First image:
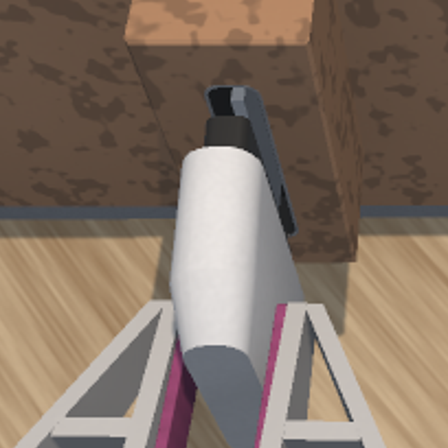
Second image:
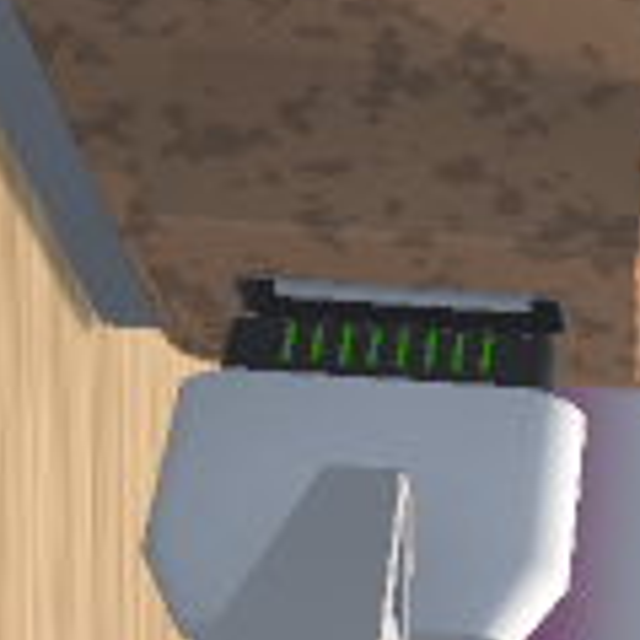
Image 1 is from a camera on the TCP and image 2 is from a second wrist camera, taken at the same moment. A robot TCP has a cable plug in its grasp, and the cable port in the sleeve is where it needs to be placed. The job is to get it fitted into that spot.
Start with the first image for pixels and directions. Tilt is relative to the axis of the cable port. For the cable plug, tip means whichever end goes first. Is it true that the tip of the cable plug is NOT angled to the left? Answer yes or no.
no

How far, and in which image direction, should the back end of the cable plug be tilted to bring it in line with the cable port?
3° to the left
